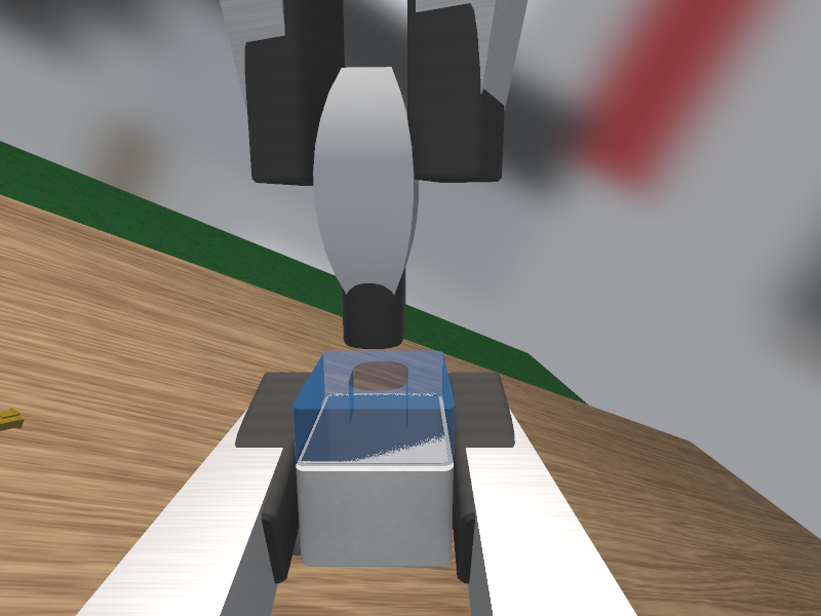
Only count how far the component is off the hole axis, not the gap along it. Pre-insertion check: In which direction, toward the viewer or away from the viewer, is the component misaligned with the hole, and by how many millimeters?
Toward the viewer, 1.8 mm

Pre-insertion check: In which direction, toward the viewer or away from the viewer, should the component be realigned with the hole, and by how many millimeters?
Away from the viewer, 1.8 mm

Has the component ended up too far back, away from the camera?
No
